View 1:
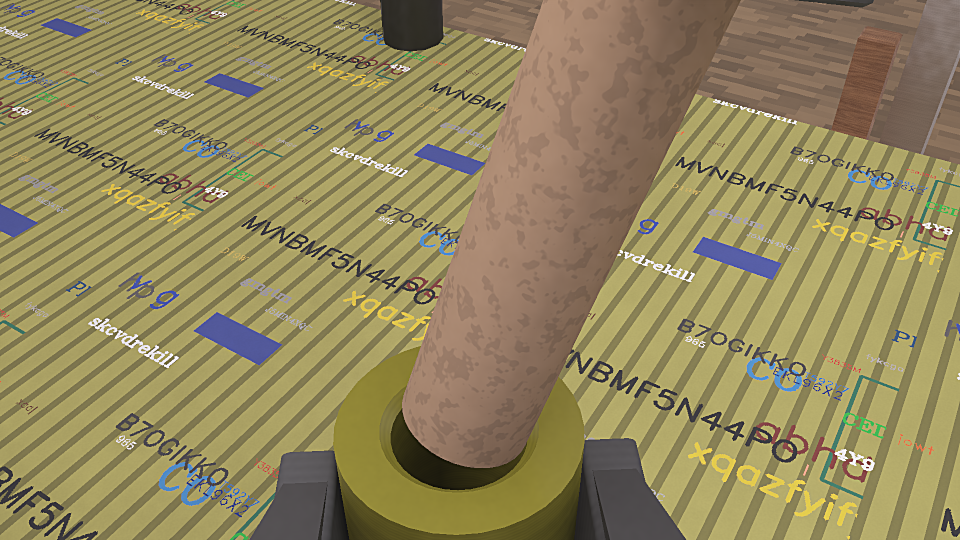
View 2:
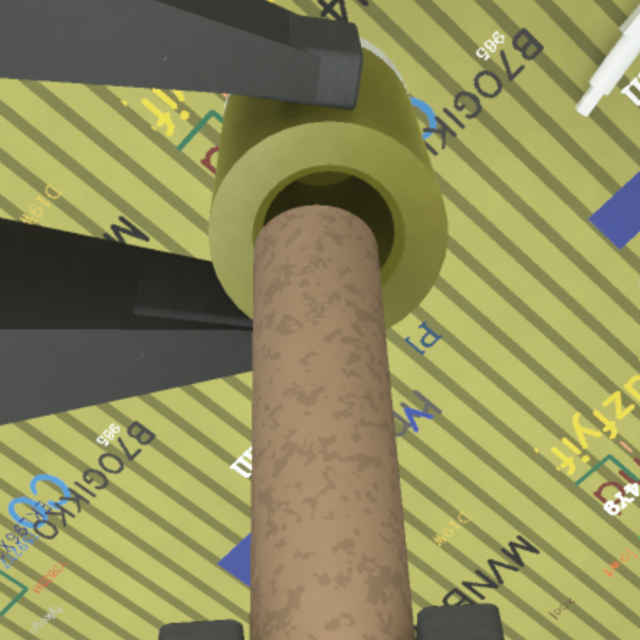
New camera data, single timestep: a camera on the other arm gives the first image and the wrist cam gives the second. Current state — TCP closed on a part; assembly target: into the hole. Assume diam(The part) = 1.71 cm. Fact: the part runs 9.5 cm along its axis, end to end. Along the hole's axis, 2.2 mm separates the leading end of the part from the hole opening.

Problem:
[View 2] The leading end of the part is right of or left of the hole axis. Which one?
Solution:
left
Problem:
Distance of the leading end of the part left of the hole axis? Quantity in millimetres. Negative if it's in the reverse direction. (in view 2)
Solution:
2.0
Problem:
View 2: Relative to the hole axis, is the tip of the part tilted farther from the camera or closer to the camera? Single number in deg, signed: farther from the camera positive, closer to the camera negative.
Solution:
-17.9
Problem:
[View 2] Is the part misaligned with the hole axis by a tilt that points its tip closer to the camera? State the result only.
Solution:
yes
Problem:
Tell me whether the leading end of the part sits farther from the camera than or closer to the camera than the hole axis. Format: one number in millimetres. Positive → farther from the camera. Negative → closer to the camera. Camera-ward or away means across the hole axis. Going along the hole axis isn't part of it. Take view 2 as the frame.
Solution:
-0.1
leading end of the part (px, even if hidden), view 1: (461, 426)
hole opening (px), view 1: (459, 426)
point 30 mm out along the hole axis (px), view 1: (453, 250)
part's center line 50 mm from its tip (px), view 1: (603, 86)
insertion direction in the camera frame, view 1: [0.01, 0.79, 0.62]
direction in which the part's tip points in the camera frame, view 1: [-0.30, 0.79, 0.54]
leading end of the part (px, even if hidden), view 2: (315, 244)
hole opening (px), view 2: (329, 237)
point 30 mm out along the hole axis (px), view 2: (337, 334)
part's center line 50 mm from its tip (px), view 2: (328, 539)
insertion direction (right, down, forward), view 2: [-0.08, -0.46, 0.88]
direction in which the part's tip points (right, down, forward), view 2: [-0.07, -0.71, 0.70]
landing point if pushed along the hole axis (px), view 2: (315, 238)
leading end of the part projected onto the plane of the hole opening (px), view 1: (461, 437)
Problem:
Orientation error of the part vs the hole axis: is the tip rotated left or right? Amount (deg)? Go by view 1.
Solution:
left, 17.7°
